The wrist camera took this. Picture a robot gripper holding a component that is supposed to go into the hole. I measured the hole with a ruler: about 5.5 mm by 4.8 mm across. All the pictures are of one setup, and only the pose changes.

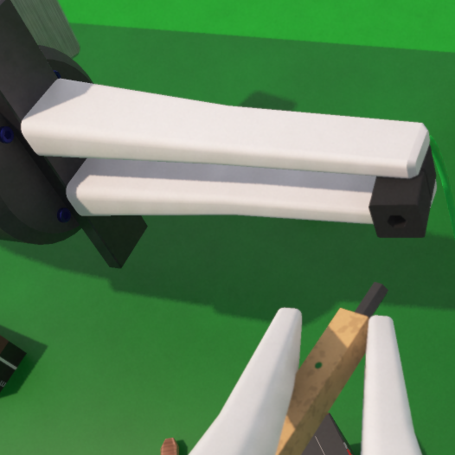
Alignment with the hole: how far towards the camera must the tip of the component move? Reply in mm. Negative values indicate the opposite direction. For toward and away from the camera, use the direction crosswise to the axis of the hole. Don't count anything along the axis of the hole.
5.9

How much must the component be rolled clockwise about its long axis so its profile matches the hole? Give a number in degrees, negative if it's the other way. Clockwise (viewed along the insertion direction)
4
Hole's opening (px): (397, 221)
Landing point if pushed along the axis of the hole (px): (392, 236)
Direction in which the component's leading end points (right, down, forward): [0.49, -0.75, 0.44]

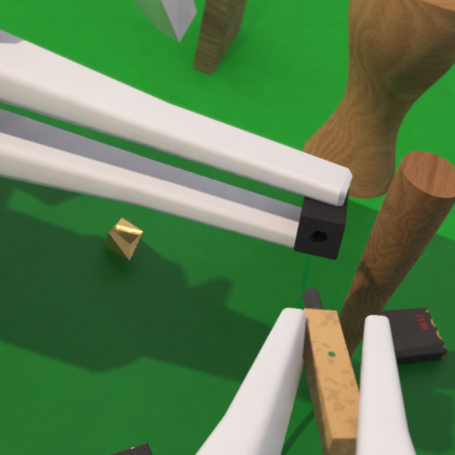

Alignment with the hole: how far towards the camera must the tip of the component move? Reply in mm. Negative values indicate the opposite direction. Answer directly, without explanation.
0.2

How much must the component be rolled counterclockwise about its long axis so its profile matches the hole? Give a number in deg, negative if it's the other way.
1
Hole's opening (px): (319, 238)
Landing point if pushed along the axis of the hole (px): (318, 238)
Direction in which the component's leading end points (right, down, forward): [-0.22, -0.61, 0.76]

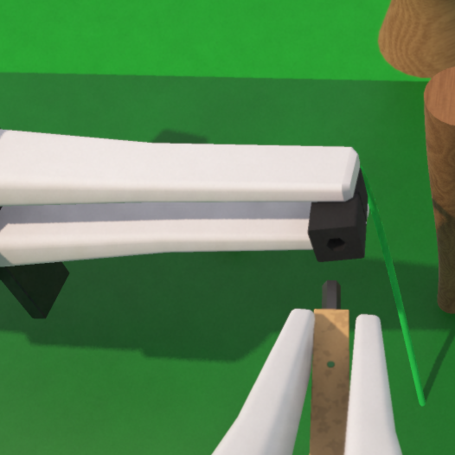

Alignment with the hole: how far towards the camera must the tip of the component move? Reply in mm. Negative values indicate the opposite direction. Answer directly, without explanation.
3.2

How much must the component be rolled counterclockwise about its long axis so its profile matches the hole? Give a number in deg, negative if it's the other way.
14
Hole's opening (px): (336, 244)
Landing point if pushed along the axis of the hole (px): (334, 252)
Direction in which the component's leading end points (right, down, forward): [-0.03, -0.77, 0.64]

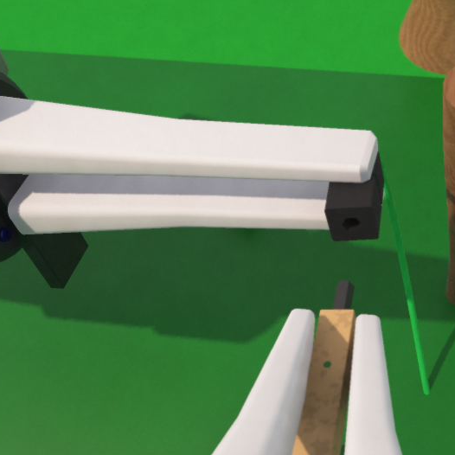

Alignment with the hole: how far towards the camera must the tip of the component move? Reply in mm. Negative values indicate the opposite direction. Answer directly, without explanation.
2.9

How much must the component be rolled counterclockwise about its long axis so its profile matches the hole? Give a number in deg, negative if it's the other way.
1
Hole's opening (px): (351, 224)
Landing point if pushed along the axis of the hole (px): (352, 232)
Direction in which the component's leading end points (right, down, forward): [0.10, -0.76, 0.64]

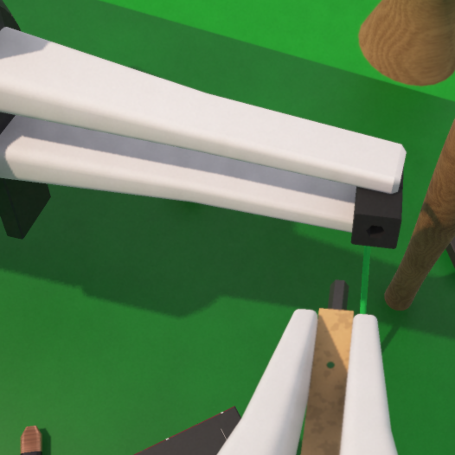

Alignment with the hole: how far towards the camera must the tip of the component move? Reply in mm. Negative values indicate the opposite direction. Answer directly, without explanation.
-3.1

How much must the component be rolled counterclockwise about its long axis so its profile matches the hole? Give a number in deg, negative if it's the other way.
-2
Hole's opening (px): (375, 231)
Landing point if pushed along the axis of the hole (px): (346, 221)
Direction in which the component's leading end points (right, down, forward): [0.05, -0.77, 0.63]

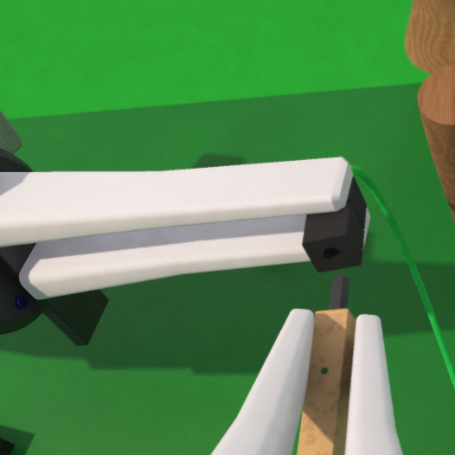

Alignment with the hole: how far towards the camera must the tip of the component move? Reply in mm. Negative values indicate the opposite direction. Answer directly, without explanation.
-4.1

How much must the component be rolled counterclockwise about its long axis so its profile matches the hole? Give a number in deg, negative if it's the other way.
1
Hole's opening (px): (332, 254)
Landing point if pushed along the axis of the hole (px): (344, 245)
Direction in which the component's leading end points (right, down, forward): [0.07, -0.86, 0.51]

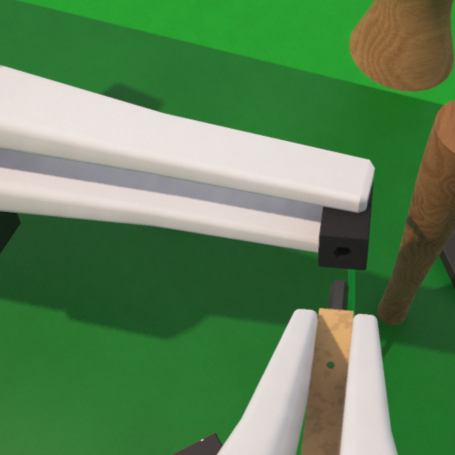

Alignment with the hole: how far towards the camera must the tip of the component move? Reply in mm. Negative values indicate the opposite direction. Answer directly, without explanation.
0.0

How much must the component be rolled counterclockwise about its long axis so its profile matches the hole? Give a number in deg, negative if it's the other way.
0
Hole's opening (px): (343, 253)
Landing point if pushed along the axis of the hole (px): (343, 253)
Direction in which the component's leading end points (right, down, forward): [0.05, -0.77, 0.63]

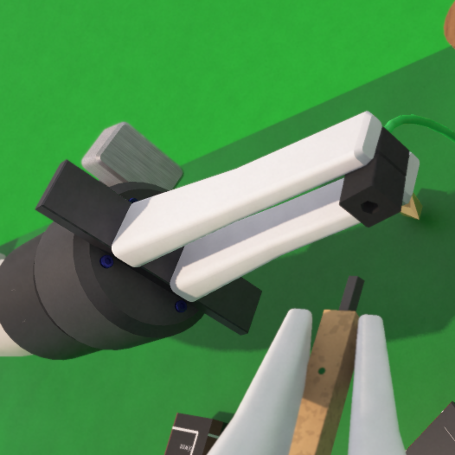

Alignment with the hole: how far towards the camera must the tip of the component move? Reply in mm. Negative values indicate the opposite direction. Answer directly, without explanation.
-1.7
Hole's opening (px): (369, 207)
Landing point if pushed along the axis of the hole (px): (369, 203)
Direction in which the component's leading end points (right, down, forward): [0.23, -0.86, 0.46]
